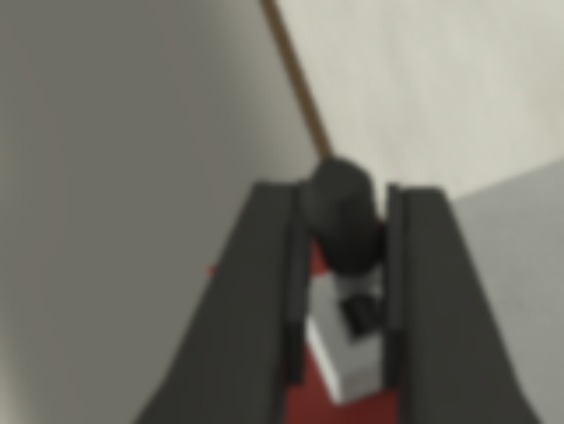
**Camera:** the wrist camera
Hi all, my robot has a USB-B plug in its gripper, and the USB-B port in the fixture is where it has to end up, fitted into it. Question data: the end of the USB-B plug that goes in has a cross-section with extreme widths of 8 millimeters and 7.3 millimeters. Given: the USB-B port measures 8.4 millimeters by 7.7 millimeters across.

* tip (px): (357, 273)
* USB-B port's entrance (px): (363, 313)
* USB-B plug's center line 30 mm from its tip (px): (341, 204)
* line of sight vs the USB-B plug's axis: 20°
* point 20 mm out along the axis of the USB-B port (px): (364, 264)
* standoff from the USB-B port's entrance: 6.1 mm
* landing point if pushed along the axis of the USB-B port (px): (357, 287)
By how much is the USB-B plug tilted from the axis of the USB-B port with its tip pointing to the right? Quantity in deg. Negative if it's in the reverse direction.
4
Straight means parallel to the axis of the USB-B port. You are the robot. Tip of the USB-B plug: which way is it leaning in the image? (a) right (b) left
a
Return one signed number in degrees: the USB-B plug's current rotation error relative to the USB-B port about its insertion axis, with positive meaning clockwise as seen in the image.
24
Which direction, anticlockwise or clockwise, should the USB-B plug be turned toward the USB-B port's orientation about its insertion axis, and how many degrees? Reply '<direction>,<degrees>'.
anticlockwise,24
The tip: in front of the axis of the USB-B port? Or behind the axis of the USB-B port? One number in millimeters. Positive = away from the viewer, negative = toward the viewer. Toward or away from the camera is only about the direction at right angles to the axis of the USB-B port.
5.2
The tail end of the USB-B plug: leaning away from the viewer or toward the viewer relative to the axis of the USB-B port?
toward
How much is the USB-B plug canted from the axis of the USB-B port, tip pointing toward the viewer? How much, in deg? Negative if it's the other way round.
-6
